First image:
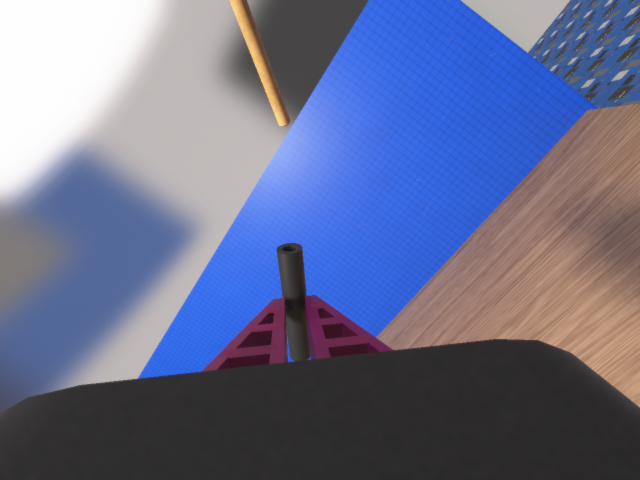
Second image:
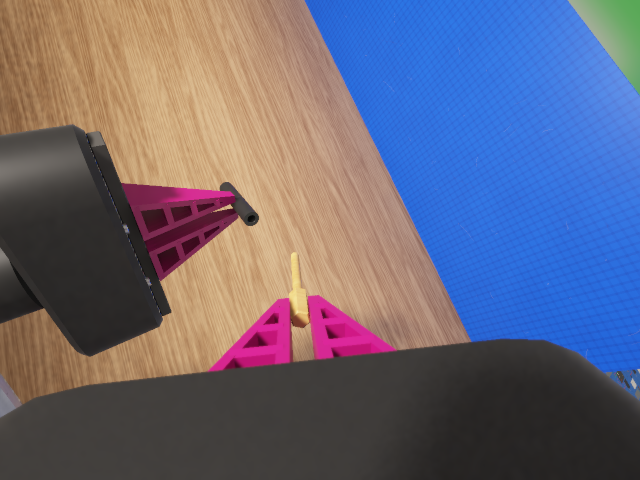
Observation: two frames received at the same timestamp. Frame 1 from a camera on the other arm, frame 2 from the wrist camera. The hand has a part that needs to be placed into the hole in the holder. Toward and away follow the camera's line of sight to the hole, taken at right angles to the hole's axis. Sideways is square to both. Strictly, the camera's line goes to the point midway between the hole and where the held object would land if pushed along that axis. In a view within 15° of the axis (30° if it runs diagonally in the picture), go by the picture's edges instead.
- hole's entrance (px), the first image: (289, 248)
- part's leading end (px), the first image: (285, 124)
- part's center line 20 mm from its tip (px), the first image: (261, 61)
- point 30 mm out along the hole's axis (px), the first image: (280, 163)
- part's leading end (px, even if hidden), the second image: (294, 255)
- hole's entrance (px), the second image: (251, 219)
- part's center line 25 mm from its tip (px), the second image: (296, 277)
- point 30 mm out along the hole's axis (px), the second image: (272, 244)
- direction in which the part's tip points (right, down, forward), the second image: [-0.10, -0.34, 0.94]
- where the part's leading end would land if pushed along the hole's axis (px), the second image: (263, 219)
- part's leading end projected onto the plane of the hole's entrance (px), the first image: (296, 239)
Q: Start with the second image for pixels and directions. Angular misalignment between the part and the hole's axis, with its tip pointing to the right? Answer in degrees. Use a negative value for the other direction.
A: 14
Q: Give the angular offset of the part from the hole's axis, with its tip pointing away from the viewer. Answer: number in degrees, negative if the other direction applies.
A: 25
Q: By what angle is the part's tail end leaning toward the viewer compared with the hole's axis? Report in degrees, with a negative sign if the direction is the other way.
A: 25
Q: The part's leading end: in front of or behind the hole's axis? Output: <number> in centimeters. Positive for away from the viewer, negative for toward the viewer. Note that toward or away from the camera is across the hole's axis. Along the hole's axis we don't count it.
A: 0.59
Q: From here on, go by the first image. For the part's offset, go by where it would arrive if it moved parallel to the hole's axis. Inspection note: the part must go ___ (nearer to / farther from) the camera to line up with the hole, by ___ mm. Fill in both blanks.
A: Nearer to, 7.2 mm
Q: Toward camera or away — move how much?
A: 7.2 mm toward the camera.
